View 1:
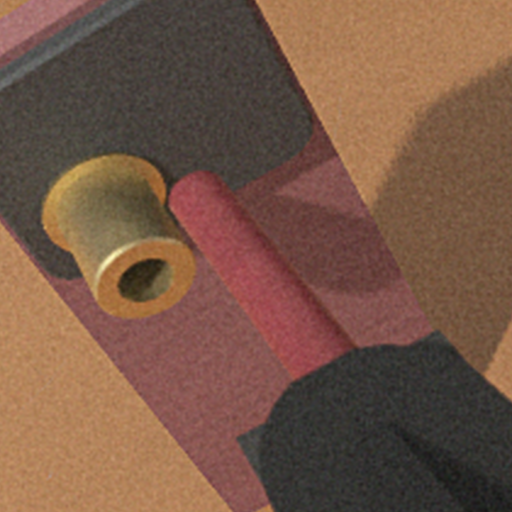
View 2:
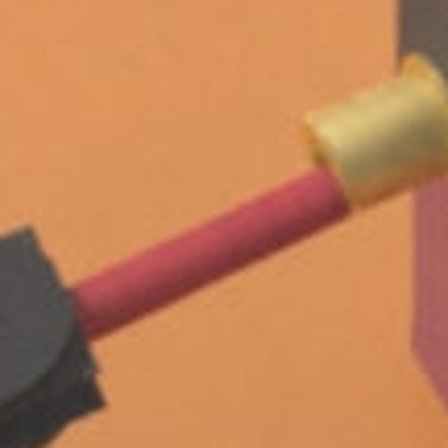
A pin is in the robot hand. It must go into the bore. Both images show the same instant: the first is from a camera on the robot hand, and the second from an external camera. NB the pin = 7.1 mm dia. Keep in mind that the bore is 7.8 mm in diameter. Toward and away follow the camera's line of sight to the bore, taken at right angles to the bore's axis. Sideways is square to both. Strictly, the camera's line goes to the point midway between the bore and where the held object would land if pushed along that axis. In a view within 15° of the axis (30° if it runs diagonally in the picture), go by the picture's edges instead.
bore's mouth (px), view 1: [146, 280]
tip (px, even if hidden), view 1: [194, 192]
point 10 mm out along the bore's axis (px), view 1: [176, 335]
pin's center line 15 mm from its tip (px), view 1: [256, 272]
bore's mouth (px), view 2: [323, 168]
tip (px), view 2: [336, 191]
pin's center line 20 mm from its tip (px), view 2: [184, 264]
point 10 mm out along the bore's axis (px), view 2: [252, 198]
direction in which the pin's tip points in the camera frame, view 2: [0.87, -0.38, 0.31]
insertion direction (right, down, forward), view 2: [0.89, -0.35, 0.29]
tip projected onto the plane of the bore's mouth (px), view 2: [363, 180]
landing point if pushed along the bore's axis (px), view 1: [183, 175]

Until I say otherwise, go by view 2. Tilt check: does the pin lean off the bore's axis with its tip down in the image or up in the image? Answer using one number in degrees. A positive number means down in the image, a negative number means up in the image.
-2

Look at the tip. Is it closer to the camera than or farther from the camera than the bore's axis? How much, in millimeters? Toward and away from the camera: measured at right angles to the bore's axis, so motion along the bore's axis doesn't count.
17.0 mm closer

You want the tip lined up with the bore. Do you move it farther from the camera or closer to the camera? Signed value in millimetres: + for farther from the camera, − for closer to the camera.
17.0

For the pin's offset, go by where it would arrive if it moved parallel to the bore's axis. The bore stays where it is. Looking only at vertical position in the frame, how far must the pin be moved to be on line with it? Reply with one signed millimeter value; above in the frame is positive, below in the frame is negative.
+3.3 mm

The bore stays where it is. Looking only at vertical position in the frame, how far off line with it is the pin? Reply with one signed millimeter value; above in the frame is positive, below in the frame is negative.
-3.3 mm

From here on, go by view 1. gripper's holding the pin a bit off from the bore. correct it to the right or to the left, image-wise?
to the left

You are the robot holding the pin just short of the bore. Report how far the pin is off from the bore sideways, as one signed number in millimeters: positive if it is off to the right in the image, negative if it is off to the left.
+11.0 mm
